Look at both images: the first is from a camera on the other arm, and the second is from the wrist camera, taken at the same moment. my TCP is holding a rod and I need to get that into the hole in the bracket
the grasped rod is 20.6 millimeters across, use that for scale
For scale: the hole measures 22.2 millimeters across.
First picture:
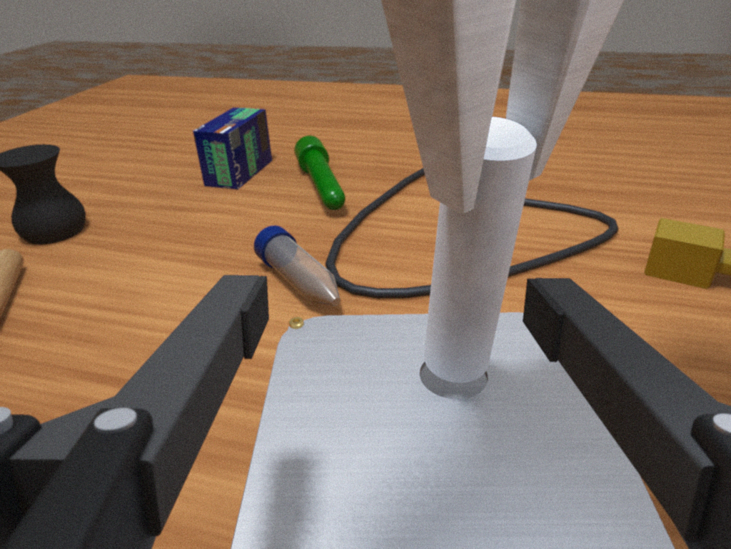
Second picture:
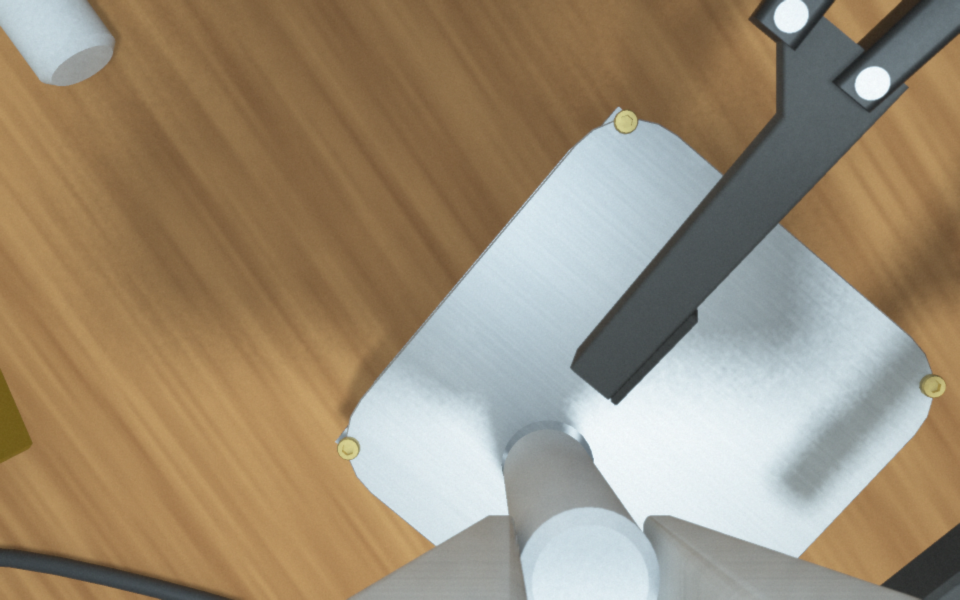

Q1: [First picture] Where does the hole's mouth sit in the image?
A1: (453, 374)
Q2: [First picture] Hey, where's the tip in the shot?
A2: (455, 361)
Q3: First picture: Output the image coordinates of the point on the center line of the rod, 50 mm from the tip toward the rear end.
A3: (476, 233)
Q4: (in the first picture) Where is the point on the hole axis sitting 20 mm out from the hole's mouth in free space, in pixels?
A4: (457, 326)
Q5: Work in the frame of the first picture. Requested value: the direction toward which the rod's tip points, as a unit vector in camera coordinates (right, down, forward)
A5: [-0.01, 0.78, 0.63]
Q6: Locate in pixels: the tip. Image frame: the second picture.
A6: (547, 472)
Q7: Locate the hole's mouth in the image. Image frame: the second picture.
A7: (547, 465)
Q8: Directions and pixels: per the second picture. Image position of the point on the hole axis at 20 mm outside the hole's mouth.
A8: (551, 493)
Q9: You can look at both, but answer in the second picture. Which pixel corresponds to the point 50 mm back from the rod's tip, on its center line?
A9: (569, 529)
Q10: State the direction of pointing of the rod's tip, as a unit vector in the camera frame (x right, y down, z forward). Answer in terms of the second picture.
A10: [0.00, 0.00, 1.00]
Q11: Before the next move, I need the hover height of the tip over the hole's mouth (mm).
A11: 5.3 mm
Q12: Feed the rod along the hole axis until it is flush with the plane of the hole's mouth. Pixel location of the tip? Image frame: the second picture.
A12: (546, 465)
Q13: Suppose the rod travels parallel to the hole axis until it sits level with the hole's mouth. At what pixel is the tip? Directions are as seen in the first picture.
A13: (454, 374)
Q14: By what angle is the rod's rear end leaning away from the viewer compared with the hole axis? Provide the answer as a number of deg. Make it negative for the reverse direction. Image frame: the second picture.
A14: -6
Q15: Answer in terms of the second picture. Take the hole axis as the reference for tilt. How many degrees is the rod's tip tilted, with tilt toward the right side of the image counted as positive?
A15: -3°
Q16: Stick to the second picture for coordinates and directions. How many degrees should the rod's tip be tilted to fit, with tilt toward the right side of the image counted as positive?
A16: 3°
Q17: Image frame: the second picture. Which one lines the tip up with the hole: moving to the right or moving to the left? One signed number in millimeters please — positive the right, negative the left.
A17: 0.4
